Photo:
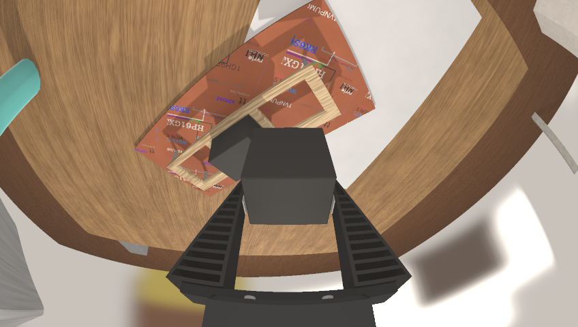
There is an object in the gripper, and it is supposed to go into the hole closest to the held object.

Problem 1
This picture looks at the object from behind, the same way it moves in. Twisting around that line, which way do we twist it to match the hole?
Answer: Counterclockwise.
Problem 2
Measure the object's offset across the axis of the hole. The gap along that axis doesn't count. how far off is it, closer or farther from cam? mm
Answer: farther, 5 mm
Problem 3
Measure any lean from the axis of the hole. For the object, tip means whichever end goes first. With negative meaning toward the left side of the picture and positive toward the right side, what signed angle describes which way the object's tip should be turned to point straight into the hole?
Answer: -5°
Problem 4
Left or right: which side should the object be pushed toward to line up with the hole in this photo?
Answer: right
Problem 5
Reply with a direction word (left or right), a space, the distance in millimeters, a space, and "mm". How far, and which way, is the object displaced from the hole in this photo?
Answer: left 12 mm
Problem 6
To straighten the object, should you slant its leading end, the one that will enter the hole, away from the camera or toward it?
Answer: toward
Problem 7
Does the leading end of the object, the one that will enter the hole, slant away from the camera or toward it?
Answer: away
